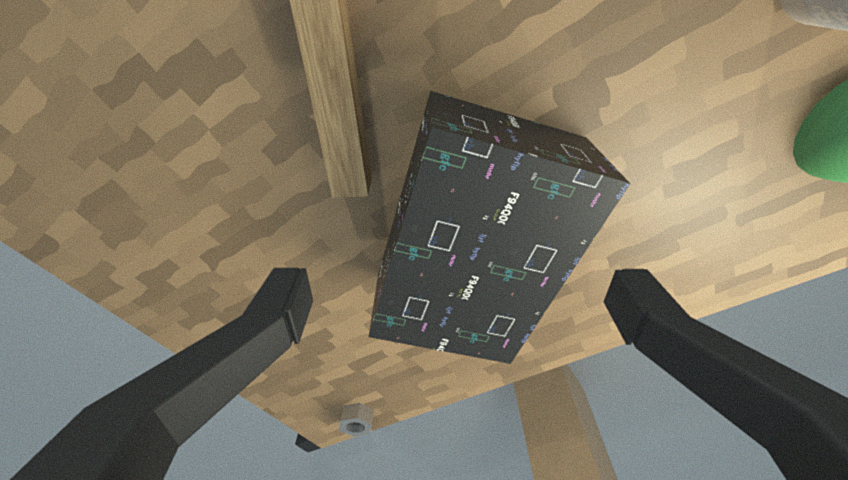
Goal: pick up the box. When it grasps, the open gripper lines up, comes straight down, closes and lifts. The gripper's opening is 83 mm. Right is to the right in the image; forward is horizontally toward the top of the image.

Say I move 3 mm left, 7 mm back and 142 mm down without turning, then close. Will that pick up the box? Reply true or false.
false

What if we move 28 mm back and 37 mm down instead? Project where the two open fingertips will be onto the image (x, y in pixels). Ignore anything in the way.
[345, 274] and [552, 275]

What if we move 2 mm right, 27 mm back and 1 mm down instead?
[332, 346] and [590, 346]

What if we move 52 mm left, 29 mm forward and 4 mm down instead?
[83, 184] and [422, 186]

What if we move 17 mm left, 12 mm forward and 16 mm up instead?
[206, 290] and [573, 291]

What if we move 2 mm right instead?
[317, 284] and [616, 285]

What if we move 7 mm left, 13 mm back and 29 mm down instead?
[314, 257] and [546, 258]

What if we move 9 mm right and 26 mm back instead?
[353, 346] and [614, 347]
